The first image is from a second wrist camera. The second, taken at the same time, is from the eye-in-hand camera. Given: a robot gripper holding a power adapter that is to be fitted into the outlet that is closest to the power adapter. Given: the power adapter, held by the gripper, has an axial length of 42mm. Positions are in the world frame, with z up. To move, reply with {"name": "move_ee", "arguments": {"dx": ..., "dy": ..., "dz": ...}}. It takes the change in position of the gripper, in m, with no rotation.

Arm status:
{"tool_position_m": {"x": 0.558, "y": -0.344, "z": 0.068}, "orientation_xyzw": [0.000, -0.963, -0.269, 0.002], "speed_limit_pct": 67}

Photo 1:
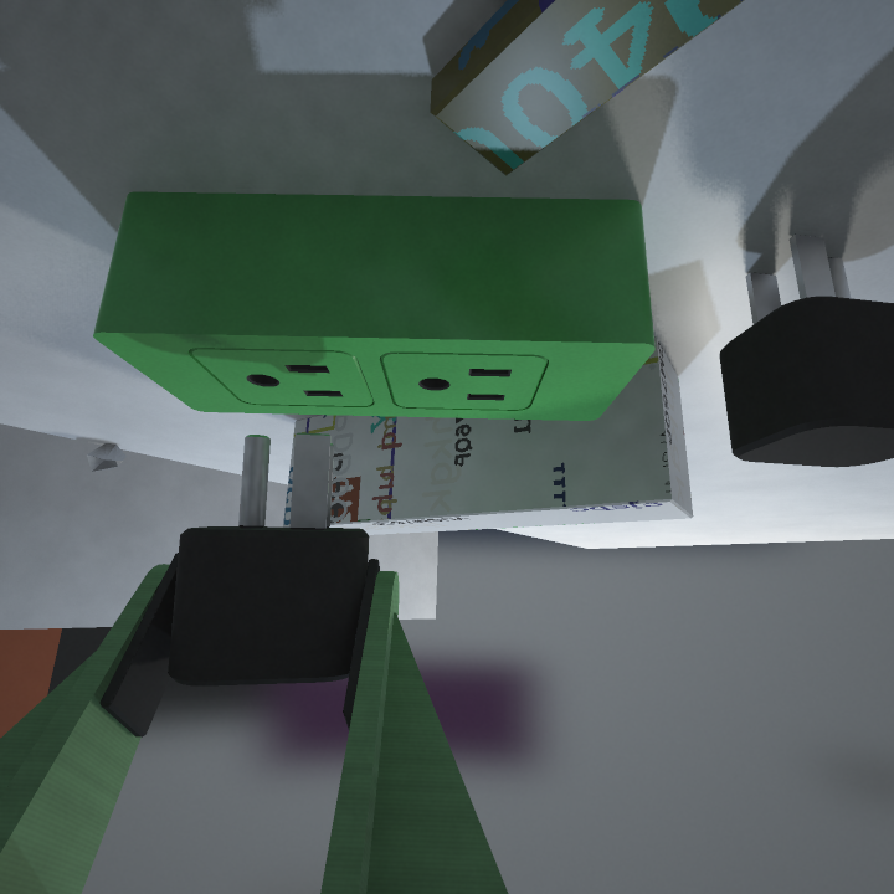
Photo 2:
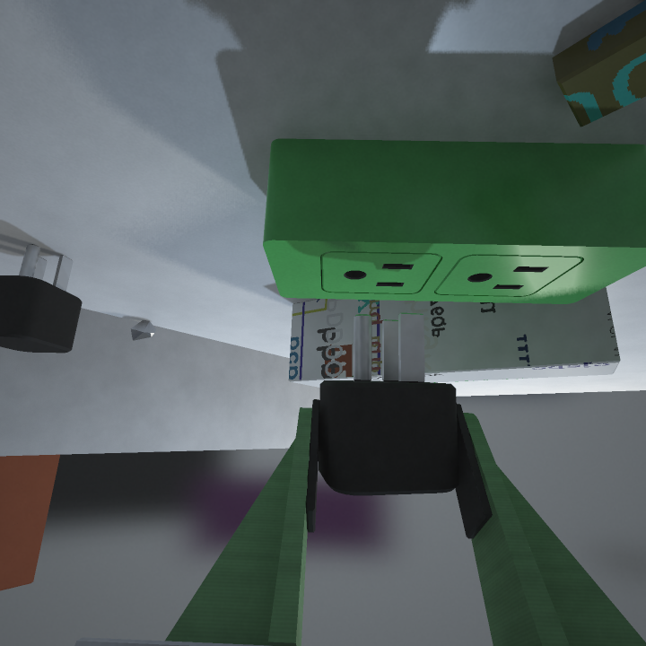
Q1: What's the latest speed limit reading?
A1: 67%
